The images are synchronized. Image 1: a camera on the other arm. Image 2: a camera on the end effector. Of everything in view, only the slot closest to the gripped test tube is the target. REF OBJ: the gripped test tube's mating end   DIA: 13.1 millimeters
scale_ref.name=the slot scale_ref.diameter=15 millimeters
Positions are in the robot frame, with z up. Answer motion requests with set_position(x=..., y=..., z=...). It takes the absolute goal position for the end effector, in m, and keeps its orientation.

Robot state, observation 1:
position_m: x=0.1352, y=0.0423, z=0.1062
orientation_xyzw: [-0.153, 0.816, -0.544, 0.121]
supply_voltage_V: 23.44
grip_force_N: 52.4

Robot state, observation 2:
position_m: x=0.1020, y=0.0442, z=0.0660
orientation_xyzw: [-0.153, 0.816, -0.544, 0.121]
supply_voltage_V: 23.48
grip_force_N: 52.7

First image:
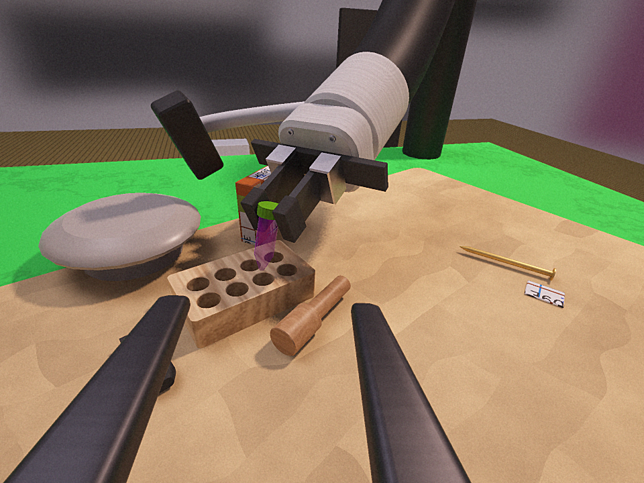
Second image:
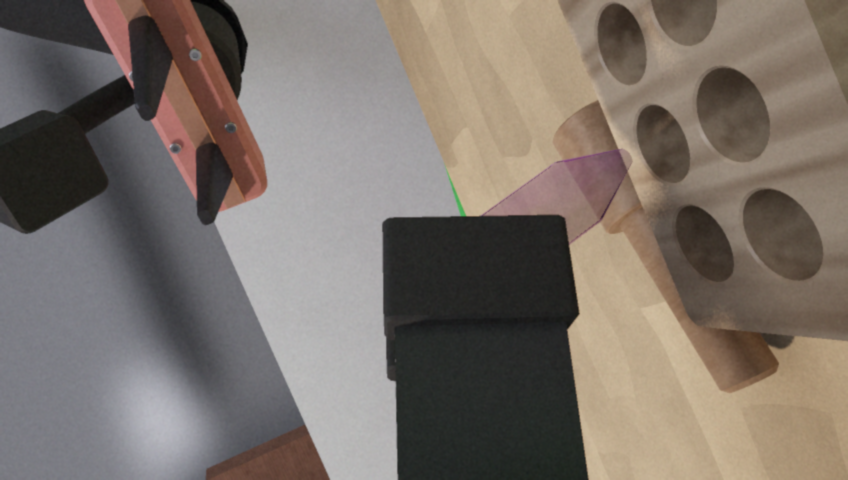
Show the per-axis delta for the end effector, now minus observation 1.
x=-0.0332, y=0.0019, z=-0.0402
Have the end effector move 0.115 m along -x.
set_position(x=-0.0130, y=0.0442, z=0.0660)
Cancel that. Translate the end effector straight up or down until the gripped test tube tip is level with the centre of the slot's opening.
set_position(x=0.1020, y=0.0442, z=0.0584)
